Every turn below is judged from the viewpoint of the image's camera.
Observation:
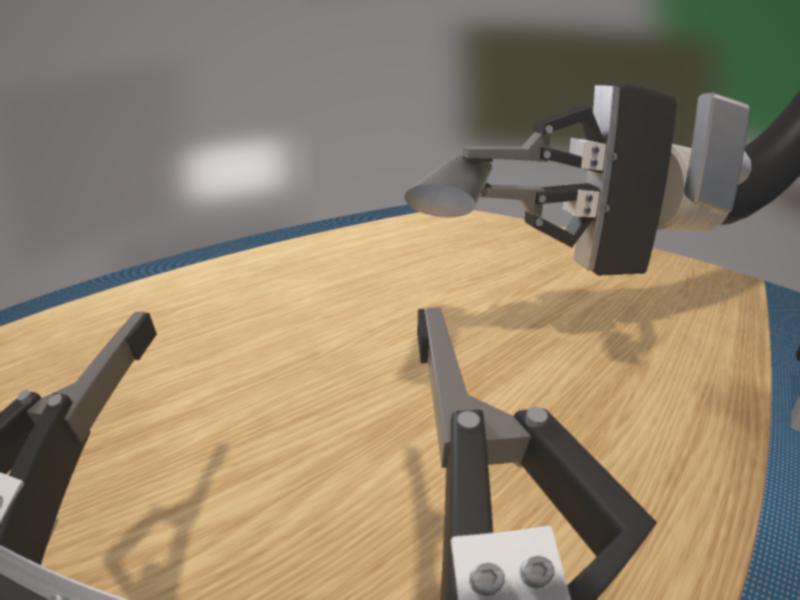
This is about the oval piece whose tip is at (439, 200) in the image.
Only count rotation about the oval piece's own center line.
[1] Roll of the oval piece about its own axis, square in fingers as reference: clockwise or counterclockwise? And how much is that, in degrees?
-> Clockwise, 2°
